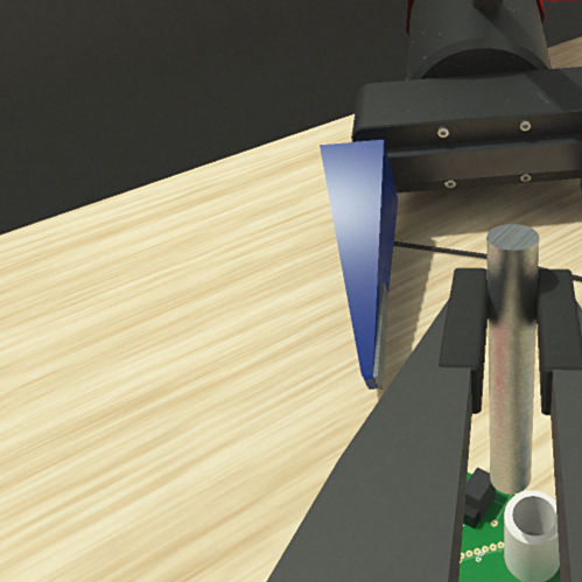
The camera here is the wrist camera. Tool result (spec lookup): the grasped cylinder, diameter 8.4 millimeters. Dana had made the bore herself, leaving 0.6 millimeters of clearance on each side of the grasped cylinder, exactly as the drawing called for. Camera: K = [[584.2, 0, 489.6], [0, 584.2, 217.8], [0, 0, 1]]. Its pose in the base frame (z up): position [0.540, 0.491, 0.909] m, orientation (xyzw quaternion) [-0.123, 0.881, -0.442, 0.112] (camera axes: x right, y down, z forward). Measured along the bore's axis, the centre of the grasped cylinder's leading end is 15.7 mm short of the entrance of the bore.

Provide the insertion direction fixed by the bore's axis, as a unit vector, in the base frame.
[0.03, 0.16, -0.99]
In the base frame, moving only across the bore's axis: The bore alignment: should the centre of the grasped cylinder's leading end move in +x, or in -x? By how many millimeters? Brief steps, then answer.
Move right ≈ 5.1 mm, along [-0.97, -0.25, -0.07]
Move away from the camera ≈ 2.7 mm, along [0.26, -0.96, -0.14]
x: 5.1 × -0.97 + 2.7 × 0.26 = -4.2 mm
Answer: -x, 4.2 mm
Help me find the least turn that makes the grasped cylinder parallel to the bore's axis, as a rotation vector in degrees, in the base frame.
[0, 0, 0]
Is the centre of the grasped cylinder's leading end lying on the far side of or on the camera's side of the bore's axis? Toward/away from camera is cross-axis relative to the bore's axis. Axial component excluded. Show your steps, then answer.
Tip at (510, 476), bore at (534, 515)
Gap along the axis ≈ 15.7 mm
Pushed straight in, it lands at (510, 525)
Its miss has a component of 11.4 px towards the camera
Scale that way ≈ 4.23 px/mm
Offset = 11.4 / 4.23 = 2.7 mm
Answer: camera's side
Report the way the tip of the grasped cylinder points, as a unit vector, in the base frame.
[0.03, 0.16, -0.99]
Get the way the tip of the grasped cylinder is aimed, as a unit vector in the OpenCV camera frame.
[0.01, 0.88, 0.47]
